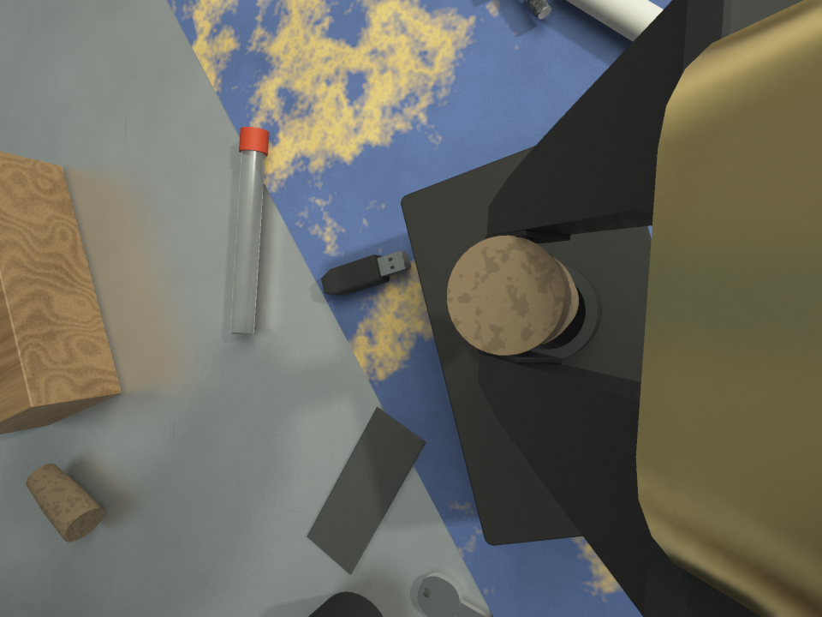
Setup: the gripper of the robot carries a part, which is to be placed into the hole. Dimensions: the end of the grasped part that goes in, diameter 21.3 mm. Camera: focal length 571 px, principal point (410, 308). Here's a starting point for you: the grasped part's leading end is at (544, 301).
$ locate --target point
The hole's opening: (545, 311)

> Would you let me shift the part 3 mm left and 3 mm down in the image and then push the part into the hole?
Yes. It's already straight, so go ahead.
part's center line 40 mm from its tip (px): (506, 295)
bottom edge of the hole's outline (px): (545, 349)
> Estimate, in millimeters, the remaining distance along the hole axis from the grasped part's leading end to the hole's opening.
Unclear from nearly end-on: probably 8 to 26 mm. A side view would help.
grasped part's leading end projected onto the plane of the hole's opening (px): (556, 301)
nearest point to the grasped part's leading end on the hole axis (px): (532, 311)
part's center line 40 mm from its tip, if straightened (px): (506, 298)
